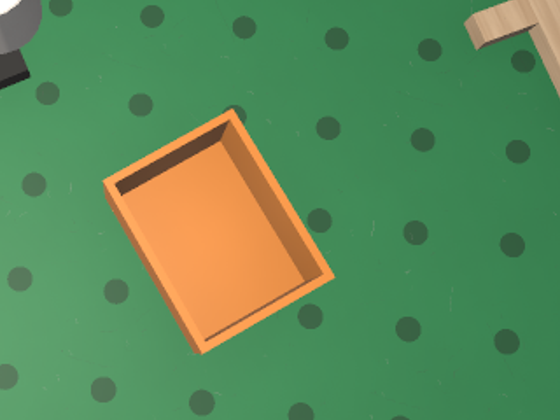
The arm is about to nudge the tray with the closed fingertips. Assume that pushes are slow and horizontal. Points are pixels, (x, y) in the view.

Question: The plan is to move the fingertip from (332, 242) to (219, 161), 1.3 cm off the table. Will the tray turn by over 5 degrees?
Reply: Yes
